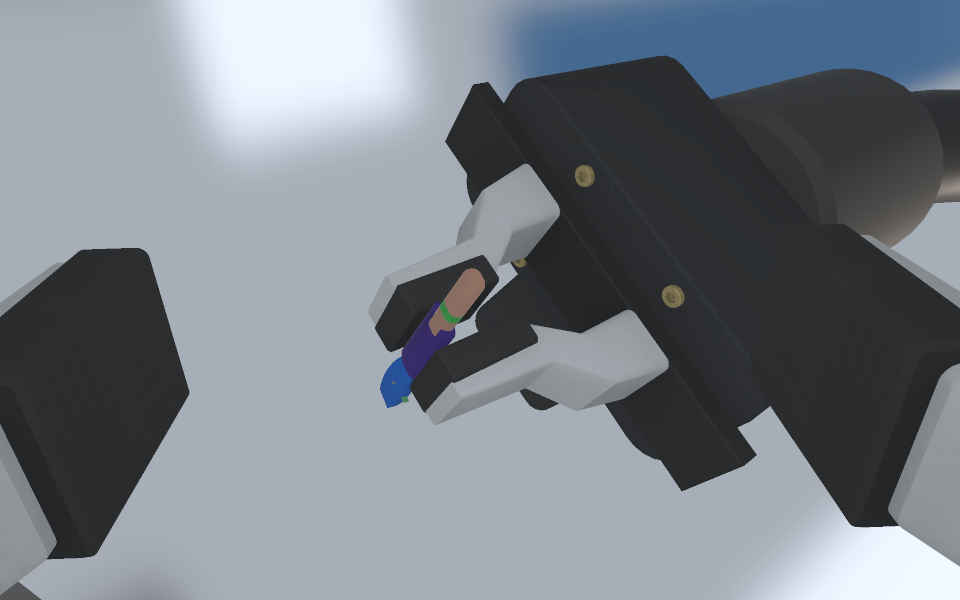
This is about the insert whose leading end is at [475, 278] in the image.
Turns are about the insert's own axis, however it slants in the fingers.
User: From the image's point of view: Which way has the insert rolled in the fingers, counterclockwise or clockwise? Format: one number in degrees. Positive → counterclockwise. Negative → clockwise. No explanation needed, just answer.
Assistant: -10
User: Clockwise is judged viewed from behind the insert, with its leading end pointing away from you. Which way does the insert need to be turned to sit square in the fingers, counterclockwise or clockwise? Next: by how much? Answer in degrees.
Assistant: 10 degrees clockwise
